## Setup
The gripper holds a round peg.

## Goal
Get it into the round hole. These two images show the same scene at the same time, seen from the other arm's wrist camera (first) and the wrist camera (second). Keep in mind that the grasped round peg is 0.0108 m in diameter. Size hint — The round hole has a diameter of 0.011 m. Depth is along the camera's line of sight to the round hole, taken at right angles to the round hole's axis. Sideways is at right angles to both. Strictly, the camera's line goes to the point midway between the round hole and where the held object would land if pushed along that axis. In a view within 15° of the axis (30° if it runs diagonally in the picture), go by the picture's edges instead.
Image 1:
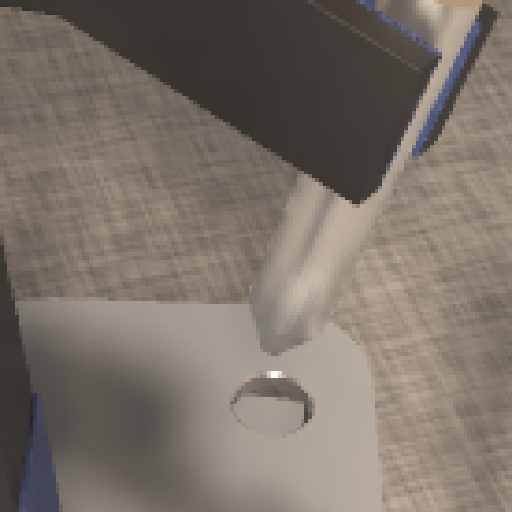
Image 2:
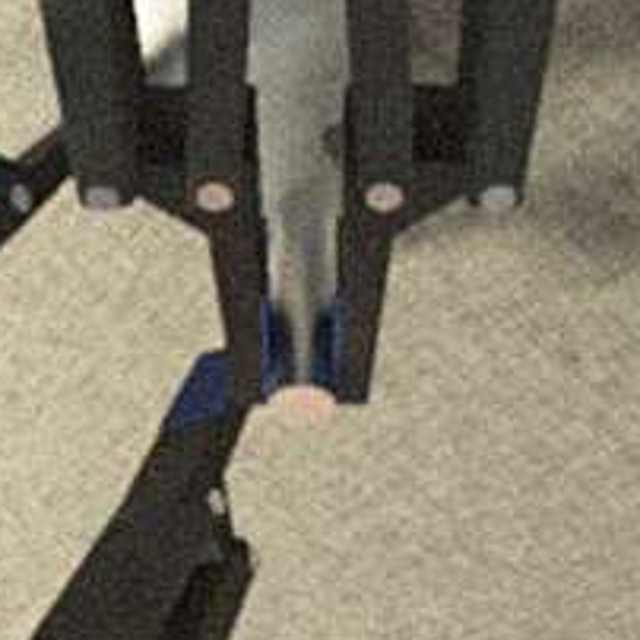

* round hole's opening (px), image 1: (272, 403)
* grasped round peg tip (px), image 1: (270, 347)
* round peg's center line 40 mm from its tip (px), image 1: (394, 75)
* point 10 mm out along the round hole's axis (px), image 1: (278, 352)
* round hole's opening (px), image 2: (345, 146)
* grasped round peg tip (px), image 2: (303, 187)
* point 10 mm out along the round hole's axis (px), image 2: (333, 171)
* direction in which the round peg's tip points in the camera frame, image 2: [0.00, -0.83, 0.56]
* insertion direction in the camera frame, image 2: [0.25, -0.69, 0.68]
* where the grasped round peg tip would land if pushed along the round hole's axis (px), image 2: (322, 148)
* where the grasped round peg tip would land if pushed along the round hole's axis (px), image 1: (262, 428)

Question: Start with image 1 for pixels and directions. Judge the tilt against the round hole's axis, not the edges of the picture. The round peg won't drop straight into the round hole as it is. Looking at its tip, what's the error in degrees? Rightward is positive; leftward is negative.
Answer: -15°

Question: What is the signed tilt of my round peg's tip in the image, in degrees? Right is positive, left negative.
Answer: -15°

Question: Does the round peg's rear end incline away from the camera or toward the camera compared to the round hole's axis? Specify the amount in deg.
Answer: away, 9 degrees

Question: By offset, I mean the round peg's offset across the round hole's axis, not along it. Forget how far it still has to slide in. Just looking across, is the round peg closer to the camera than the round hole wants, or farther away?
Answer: closer

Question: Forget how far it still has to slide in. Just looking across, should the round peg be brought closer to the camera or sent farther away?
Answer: farther away

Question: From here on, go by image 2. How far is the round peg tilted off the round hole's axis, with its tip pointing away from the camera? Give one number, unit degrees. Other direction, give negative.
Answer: -5

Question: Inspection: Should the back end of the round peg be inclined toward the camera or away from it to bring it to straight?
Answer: The back end should be inclined 5° toward the camera.
